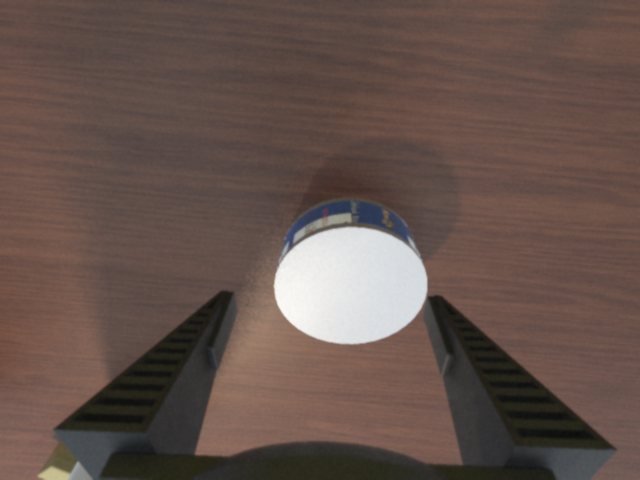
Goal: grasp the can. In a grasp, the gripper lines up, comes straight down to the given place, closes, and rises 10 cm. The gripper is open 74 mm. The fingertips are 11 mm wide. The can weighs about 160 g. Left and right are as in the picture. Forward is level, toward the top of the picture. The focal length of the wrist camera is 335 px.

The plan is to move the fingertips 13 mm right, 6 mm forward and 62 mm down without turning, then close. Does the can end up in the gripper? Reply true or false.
false

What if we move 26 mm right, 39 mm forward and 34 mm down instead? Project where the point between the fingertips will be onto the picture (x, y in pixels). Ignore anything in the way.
[394, 178]

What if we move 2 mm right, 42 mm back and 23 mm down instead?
[332, 332]
